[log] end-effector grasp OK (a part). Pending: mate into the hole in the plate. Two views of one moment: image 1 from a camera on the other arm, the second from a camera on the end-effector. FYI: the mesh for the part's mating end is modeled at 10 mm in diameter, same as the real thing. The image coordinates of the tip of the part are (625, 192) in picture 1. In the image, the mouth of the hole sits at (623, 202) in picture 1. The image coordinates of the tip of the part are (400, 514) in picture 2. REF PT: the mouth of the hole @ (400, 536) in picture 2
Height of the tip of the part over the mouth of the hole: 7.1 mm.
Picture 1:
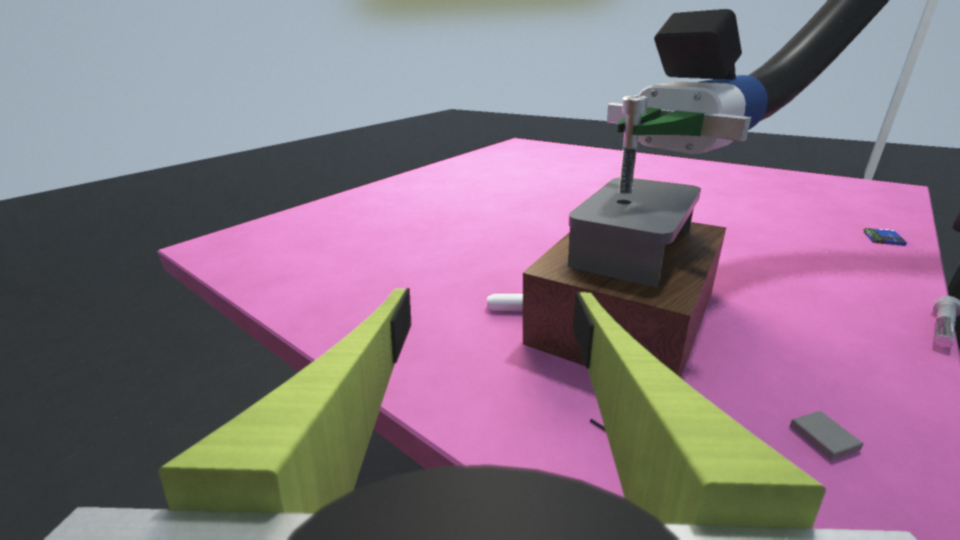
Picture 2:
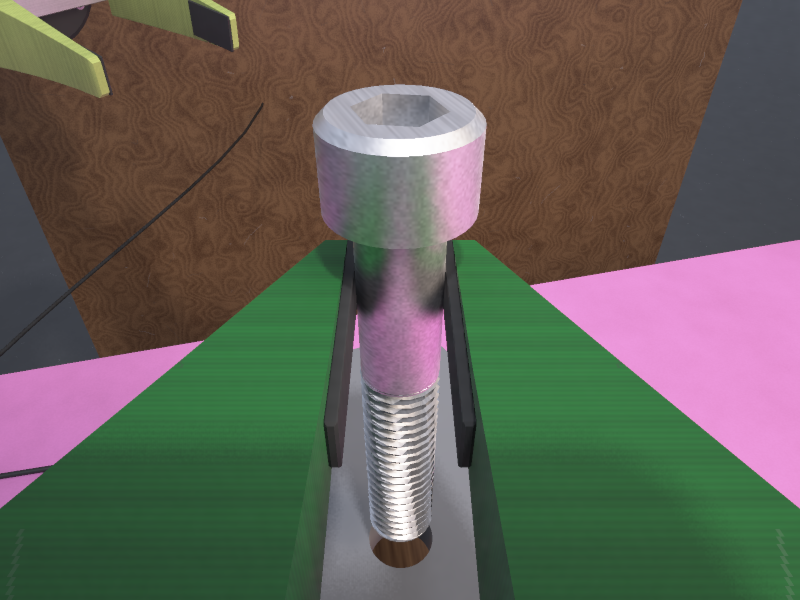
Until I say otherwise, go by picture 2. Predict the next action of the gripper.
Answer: It's lined up and straight, so push it straight in.
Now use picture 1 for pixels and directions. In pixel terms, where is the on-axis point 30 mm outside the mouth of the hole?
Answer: (628, 160)
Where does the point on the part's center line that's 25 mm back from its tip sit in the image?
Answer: (628, 157)
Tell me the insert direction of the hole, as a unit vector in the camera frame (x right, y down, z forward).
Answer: [0.04, 0.89, 0.46]
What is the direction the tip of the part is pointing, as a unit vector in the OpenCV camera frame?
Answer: [0.04, 0.88, 0.47]
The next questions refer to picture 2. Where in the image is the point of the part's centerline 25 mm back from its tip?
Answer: (400, 408)
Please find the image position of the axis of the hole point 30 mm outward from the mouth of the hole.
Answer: (400, 417)
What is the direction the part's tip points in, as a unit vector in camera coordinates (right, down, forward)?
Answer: [0.00, 0.79, 0.62]
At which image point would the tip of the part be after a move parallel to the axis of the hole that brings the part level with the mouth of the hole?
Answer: (400, 537)
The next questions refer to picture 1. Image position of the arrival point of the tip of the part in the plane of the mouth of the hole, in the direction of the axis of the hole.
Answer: (624, 201)
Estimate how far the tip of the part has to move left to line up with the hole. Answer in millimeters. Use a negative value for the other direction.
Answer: 0
